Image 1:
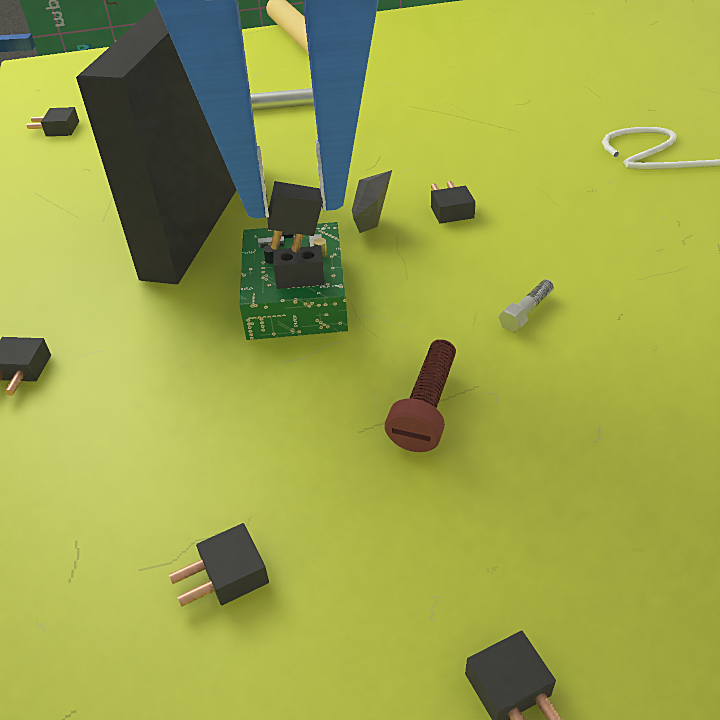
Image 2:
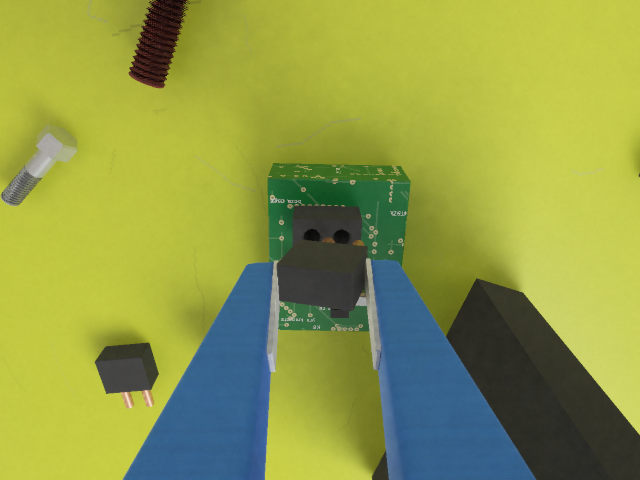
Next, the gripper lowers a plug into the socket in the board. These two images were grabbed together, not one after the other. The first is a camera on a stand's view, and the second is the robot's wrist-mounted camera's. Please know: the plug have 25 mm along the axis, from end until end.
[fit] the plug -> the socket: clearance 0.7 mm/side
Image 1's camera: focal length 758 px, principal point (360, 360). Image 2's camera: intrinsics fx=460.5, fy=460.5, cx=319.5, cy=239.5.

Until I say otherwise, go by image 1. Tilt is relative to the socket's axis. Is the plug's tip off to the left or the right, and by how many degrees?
The left, 17°
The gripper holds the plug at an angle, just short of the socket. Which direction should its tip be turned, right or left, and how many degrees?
Right, 17 degrees
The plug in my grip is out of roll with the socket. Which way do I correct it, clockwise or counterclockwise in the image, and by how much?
Clockwise, by 3°.
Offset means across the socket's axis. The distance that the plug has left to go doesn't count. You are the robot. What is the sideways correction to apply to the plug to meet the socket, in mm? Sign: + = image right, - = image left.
+4.3 mm
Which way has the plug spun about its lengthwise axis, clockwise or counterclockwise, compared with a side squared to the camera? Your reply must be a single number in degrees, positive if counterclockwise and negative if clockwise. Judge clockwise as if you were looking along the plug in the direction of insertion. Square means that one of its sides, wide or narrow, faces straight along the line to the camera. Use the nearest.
11
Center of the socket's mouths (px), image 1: (297, 255)
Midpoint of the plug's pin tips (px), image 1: (285, 248)
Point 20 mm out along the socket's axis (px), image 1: (292, 210)
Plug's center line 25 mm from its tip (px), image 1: (298, 191)
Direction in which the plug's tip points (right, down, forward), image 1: [-0.26, 0.71, 0.66]
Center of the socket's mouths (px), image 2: (326, 237)
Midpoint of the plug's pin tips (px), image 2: (343, 244)
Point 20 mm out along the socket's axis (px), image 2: (328, 271)
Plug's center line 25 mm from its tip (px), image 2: (314, 287)
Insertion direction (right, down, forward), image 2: [0.00, -0.39, 0.92]
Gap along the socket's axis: 3.7 mm
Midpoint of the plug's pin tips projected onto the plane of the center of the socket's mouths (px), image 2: (342, 238)
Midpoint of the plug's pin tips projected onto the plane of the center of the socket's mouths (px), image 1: (286, 256)
